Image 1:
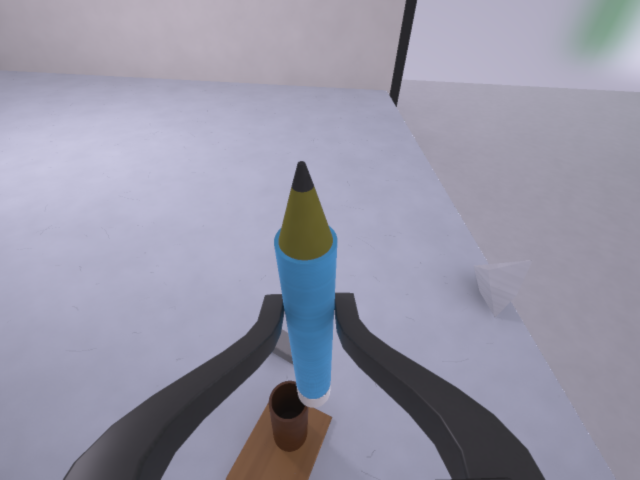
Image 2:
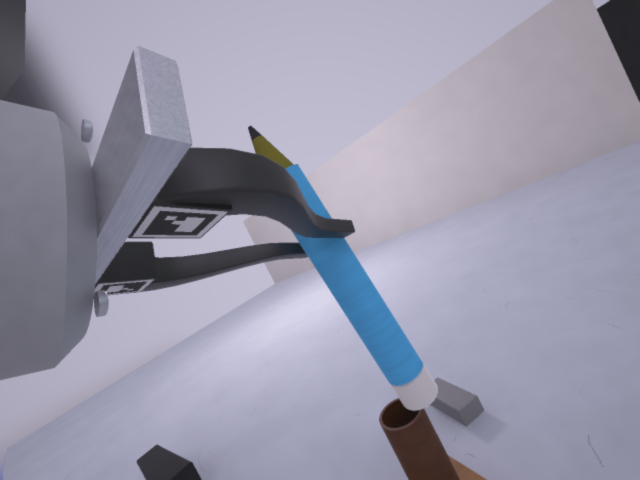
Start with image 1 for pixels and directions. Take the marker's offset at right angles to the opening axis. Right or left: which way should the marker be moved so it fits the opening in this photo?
left

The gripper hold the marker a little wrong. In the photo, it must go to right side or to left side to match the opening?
Left side

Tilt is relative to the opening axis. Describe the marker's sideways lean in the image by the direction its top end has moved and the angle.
Left, 3°

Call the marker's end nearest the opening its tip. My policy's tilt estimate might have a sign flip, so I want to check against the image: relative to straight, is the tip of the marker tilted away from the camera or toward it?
The tip is tilted away from the camera.

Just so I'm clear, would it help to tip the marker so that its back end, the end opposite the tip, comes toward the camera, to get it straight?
No

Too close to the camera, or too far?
Too far.

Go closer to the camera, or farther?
Closer.

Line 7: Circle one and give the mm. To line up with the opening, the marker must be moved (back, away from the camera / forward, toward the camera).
Forward, toward the camera, 1.9 mm
